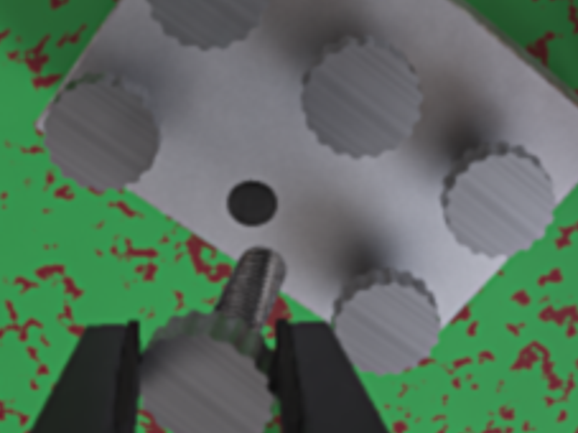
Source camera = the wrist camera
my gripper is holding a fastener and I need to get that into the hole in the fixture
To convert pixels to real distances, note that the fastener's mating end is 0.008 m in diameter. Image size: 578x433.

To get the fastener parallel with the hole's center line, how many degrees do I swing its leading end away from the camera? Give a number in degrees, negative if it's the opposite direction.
3.7

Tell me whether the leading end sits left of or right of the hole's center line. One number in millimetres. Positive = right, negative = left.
2.3

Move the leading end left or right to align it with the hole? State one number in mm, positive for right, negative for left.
-2.3

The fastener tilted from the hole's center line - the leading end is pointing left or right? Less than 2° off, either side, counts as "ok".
Right

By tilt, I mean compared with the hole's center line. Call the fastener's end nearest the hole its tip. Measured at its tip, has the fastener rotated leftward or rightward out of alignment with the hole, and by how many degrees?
Rightward, 12.6°

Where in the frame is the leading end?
[262, 266]

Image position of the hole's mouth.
[252, 203]

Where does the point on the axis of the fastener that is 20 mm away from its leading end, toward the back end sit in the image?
[229, 337]

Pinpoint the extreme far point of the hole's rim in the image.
[251, 226]

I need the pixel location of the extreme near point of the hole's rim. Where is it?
[253, 180]

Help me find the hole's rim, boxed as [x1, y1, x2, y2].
[226, 180, 277, 226]

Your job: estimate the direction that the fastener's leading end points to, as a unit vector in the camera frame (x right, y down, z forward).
[0.27, -0.45, 0.85]

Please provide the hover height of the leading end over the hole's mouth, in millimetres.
22.7 mm

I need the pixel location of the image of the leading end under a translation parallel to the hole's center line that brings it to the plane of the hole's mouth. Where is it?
[265, 206]
